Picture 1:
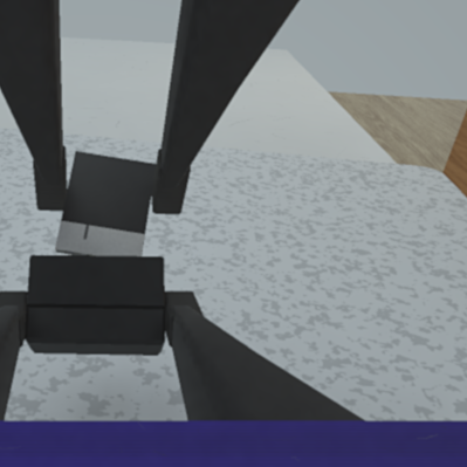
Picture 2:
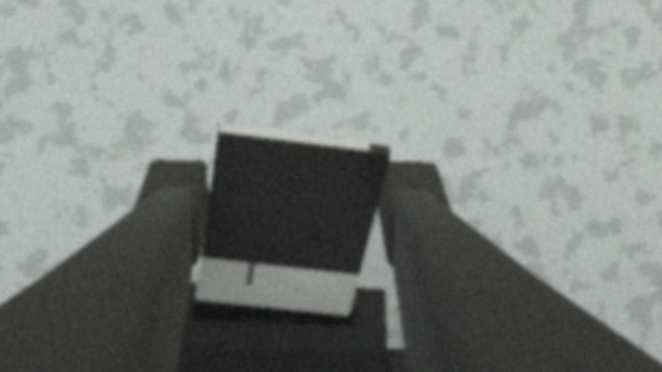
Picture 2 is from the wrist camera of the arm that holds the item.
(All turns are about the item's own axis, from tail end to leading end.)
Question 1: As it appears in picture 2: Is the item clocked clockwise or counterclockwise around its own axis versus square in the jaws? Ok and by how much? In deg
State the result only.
0°
